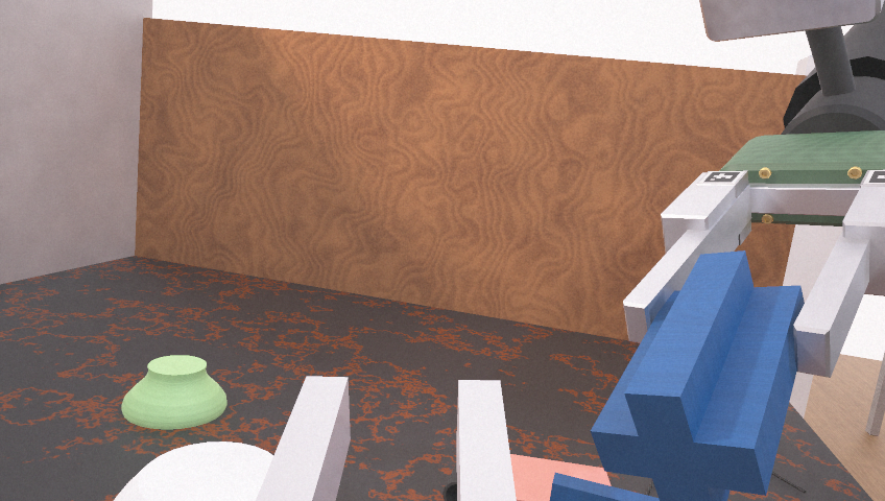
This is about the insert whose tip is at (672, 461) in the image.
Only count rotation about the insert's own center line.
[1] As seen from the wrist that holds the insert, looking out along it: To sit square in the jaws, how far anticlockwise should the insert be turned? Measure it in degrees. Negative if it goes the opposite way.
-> 7
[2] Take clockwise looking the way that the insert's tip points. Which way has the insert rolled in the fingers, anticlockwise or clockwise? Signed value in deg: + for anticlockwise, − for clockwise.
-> -7
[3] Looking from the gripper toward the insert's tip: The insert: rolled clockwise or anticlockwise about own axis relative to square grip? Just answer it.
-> clockwise
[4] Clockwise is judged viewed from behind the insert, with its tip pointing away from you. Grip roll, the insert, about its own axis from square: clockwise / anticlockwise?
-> clockwise
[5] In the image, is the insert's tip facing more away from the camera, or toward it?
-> toward
